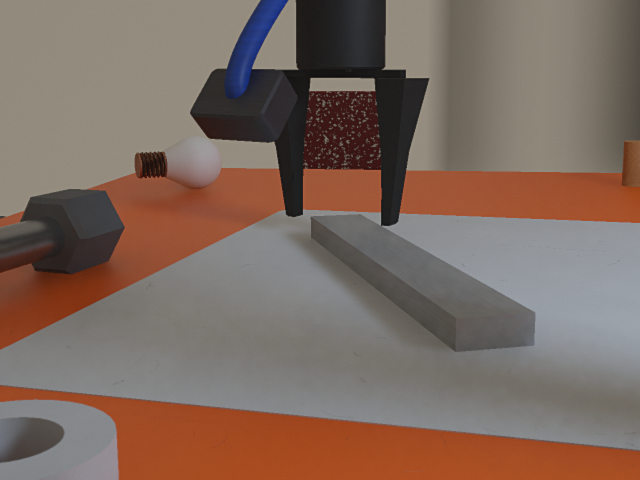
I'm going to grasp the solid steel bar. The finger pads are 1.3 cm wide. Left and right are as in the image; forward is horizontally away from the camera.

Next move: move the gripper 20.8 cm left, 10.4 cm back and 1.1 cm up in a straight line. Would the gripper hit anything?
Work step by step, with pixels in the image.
Path of the gripper's tip: [340, 220] to [1, 232]
Height above the table: 1.0 cm to 2.2 cm
After 0.9 cm, a finger hits the solid steel bar at [370, 220].
Answer: Yes
